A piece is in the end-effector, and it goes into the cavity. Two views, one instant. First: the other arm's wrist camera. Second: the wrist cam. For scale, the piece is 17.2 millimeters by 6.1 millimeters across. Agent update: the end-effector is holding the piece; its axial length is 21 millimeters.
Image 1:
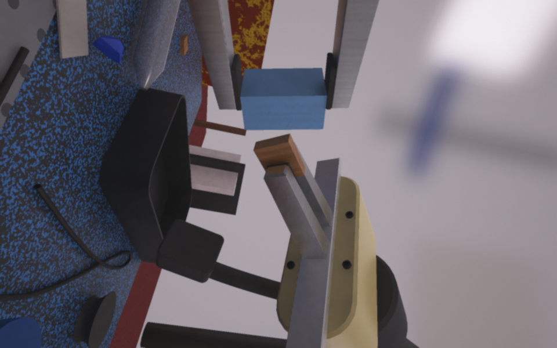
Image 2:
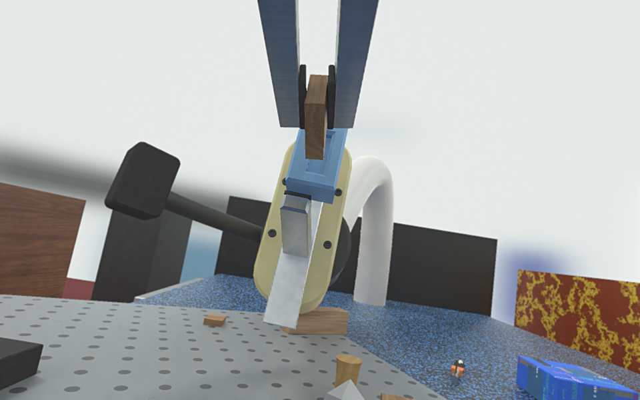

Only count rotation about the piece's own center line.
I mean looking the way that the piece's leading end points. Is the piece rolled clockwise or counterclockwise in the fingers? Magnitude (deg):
Clockwise, 4°
